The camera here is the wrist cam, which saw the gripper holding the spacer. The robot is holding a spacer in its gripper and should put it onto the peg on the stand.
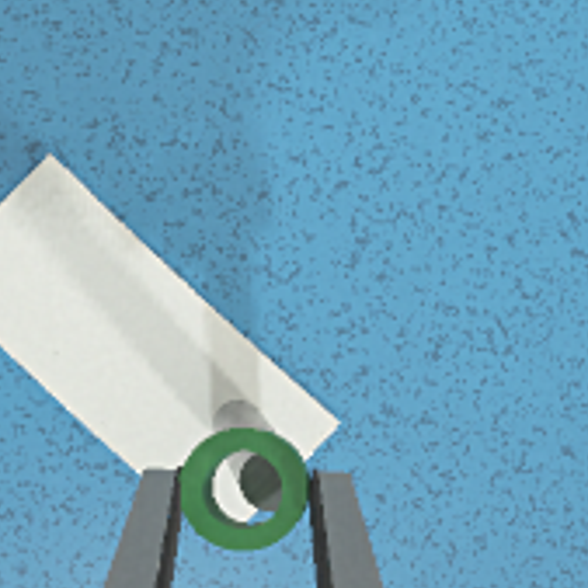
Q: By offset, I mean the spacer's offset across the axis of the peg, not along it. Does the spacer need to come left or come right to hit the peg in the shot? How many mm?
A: Right, 4 mm
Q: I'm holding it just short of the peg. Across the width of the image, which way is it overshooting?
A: To the left.
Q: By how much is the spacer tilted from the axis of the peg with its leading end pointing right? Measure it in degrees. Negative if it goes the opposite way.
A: 13
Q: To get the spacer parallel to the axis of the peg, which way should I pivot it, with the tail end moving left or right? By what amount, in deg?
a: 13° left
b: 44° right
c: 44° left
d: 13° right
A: d
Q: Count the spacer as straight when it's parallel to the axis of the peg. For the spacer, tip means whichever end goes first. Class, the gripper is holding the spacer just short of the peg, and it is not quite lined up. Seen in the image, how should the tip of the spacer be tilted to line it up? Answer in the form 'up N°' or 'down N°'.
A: up 11°
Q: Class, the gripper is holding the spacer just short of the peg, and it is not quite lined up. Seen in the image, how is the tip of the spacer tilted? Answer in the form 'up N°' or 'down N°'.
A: down 11°
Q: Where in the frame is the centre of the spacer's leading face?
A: [250, 486]
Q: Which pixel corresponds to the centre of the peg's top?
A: [272, 479]
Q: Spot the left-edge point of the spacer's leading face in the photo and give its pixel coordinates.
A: [191, 487]
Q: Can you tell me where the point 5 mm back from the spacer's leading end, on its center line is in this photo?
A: [246, 488]
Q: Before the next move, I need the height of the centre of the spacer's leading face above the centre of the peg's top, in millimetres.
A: 4 mm
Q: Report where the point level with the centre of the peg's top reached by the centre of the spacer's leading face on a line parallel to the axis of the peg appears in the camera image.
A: [247, 480]
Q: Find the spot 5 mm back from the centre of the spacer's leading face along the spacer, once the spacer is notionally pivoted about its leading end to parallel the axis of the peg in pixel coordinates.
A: [254, 494]
